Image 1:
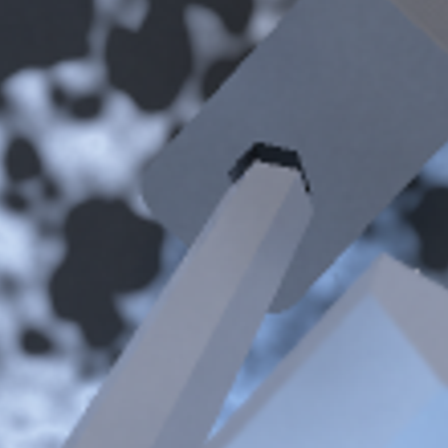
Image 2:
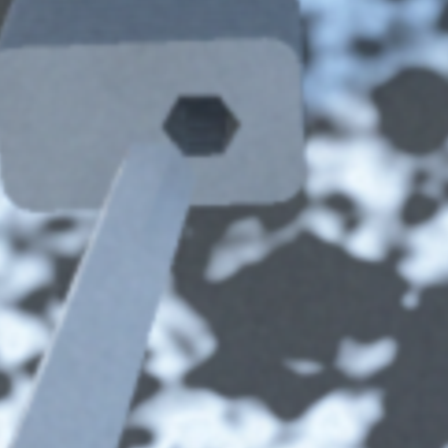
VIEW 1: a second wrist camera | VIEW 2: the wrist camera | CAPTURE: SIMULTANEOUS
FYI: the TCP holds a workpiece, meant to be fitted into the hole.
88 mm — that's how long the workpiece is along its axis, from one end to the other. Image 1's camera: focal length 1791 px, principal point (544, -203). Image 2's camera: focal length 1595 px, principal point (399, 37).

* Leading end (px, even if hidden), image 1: (270, 201)
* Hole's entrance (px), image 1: (269, 182)
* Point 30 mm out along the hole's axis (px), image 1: (147, 313)
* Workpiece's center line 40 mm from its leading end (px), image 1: (149, 419)
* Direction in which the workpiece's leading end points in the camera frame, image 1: [0.02, -0.08, 1.00]
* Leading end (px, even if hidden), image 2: (157, 173)
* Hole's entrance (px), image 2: (201, 125)
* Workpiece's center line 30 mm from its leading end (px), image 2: (85, 380)
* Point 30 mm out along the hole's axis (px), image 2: (177, 329)
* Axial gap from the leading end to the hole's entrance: 9.8 mm
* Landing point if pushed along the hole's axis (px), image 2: (166, 116)
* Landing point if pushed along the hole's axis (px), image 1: (302, 165)
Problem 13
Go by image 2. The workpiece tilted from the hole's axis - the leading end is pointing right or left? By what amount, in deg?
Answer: Right, 5°
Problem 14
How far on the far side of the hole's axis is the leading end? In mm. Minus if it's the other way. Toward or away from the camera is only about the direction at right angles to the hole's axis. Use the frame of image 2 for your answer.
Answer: -0.5
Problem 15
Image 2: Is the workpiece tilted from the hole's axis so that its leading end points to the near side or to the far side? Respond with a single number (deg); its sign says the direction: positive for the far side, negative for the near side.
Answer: 3
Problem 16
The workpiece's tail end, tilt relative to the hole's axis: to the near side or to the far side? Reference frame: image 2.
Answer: Near side
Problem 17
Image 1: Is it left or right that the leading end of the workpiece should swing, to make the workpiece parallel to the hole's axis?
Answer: Right
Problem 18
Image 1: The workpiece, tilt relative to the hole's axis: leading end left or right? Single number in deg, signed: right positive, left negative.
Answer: -6
